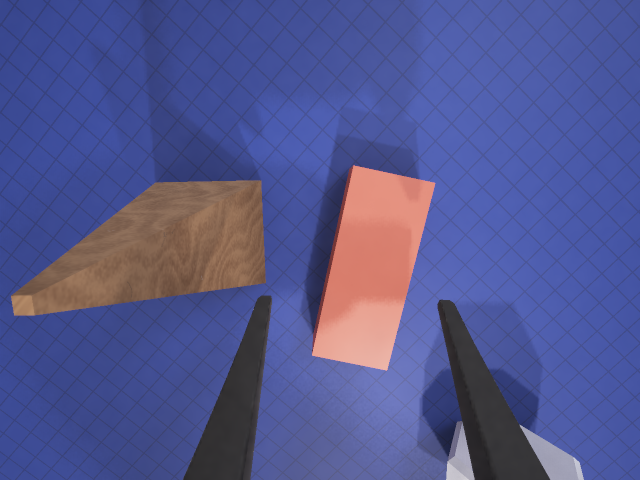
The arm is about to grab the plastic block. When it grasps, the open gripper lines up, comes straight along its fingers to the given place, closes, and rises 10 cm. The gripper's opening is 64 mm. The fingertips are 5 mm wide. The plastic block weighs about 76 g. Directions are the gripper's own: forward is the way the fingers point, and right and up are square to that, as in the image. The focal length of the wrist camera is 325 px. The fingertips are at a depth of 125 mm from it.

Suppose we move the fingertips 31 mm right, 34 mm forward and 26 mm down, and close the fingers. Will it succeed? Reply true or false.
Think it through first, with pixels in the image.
Open fingertips: (345, 269) and (470, 272)
Their height above the table: 12 mm
Way in: a finger hits the plastic block at (338, 299).
Answer: false
